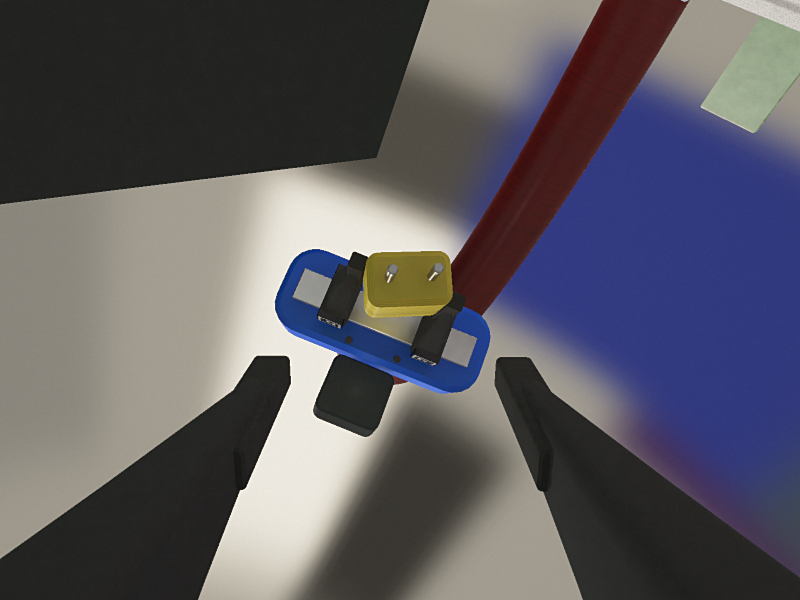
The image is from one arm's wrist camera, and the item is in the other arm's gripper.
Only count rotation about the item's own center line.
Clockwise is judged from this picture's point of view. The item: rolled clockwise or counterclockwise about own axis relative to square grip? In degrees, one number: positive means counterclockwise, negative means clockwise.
+25
